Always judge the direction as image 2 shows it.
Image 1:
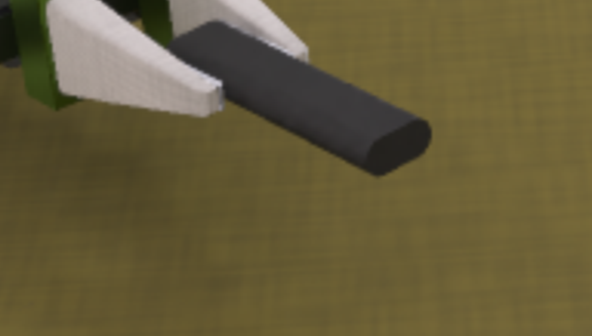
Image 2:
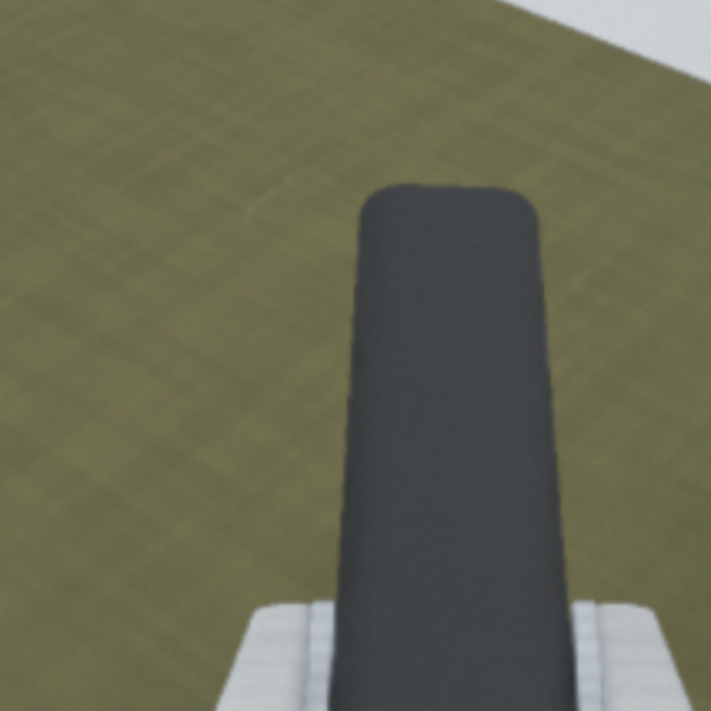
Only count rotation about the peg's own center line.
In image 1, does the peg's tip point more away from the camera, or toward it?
toward

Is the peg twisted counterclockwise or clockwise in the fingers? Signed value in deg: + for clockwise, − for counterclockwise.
3

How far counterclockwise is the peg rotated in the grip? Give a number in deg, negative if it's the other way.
-3
